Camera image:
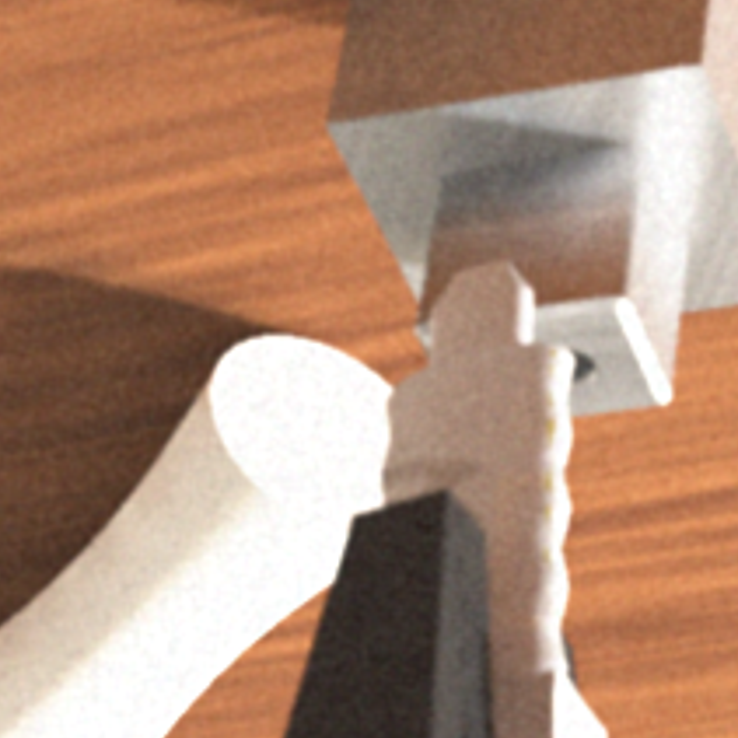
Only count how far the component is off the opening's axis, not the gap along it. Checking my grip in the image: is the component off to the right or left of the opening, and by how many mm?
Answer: Left, 3.4 mm
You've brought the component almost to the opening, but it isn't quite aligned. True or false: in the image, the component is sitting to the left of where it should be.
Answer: True
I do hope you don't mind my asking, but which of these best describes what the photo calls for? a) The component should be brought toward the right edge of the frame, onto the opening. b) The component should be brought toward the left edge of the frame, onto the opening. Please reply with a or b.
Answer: a
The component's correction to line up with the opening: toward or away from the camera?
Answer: Away
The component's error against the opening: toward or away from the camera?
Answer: Toward
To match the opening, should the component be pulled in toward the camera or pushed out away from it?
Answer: Pushed out
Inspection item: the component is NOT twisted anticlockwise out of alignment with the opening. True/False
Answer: False
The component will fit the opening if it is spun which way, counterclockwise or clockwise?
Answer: clockwise
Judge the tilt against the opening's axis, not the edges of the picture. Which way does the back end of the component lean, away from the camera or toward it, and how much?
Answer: Toward the camera, 4.2 degrees.
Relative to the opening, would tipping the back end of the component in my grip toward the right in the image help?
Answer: No
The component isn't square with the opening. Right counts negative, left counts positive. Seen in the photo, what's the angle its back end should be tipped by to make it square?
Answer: 4.3°
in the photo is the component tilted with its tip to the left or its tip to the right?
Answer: left
